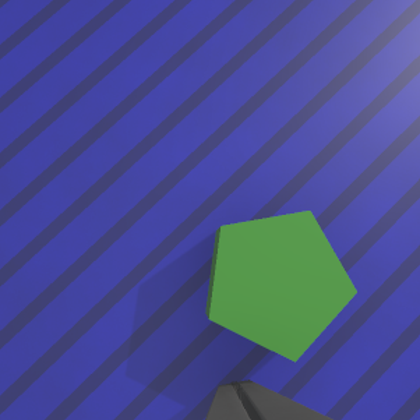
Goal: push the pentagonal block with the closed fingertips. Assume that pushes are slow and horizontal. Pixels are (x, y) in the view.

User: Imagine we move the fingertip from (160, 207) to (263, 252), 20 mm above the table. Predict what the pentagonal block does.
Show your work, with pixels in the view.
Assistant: In the view, it goes mostly right.
The center of mass is at (272, 279). Projected to the push's height, it's at (276, 280).
The push's line passes above the center of mass.
Pushing right, above the center of mass, turns it clockwise.
Answer: It slides, and turns clockwise by about 15° (seen from above).
